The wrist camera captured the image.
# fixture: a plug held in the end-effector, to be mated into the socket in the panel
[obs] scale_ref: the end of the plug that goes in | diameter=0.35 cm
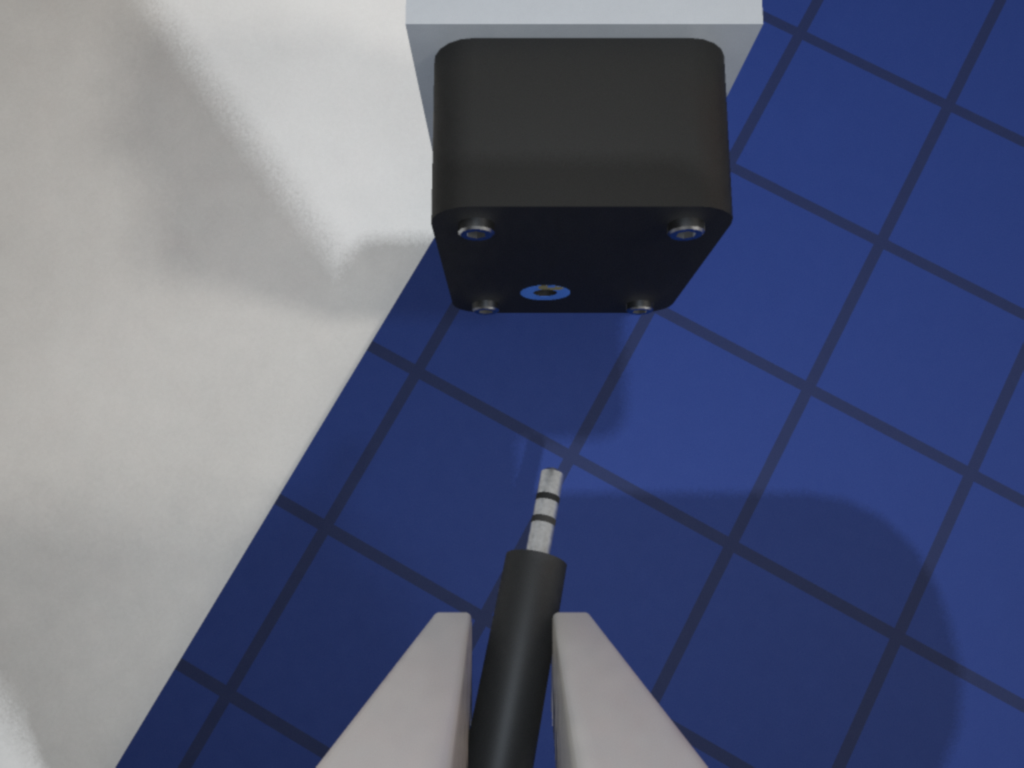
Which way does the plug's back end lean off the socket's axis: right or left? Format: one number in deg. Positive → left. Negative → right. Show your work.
Tip at (552, 470)
30 mm back along its center line: (514, 676)
If it were straight, that would be at (554, 679)
The difference has a component of 38.7 px left
At about 7.23 px/mm, that's 38.7 / 7.23 = 5.4 mm
Its back end leans asin(5.4 / 30) = 10° that way, so its tip points right
Answer: 10

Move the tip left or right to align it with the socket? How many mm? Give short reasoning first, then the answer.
Tip at (552, 470), socket at (545, 292)
Gap along the axis ≈ 27.9 mm
Pushed straight in, it lands at (551, 292)
Its miss has a component of 6.1 px right
Scale that way ≈ 6.36 px/mm
Offset = 6.1 / 6.36 = 1.0 mm
Answer: 1.0 mm left

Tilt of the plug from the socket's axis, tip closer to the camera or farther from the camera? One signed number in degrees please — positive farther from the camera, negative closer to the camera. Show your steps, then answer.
If it were straight, the plug would be seen about 86° from end-on
It's seen about 67° from end-on
Its back end leans 86 - 67 = 19° closer to the camera, so its tip points farther from the camera
Answer: 19
